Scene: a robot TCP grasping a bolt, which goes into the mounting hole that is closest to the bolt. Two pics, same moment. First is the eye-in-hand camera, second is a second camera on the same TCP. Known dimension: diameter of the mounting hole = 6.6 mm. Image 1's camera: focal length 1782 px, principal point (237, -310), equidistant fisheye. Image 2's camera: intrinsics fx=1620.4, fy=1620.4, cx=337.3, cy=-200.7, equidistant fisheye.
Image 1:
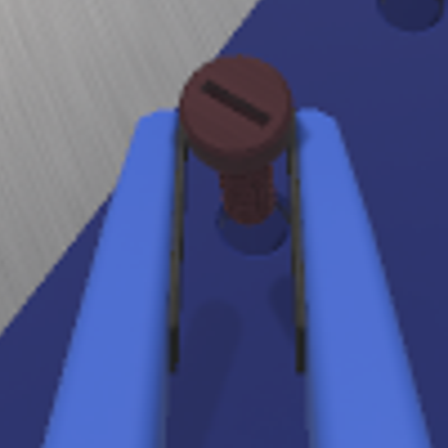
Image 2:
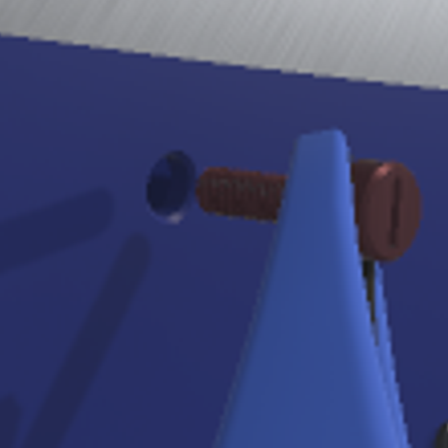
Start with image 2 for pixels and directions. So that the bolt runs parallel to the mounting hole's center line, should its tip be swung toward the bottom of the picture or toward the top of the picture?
Up
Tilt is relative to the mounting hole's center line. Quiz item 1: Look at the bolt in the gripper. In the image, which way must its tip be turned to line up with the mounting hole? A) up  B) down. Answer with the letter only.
A
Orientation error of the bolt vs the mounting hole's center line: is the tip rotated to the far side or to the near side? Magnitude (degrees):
2° to the far side
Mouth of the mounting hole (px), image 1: (256, 222)
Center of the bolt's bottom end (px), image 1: (249, 202)
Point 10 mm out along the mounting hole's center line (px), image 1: (256, 184)
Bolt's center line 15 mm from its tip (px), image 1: (240, 140)
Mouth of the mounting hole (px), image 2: (172, 187)
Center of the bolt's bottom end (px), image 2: (211, 190)
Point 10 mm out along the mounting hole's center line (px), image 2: (247, 201)
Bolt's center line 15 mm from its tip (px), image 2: (328, 205)
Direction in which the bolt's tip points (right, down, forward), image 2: [-0.79, 0.06, 0.61]
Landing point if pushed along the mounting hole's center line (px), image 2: (170, 182)
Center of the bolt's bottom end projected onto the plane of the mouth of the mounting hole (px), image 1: (249, 222)
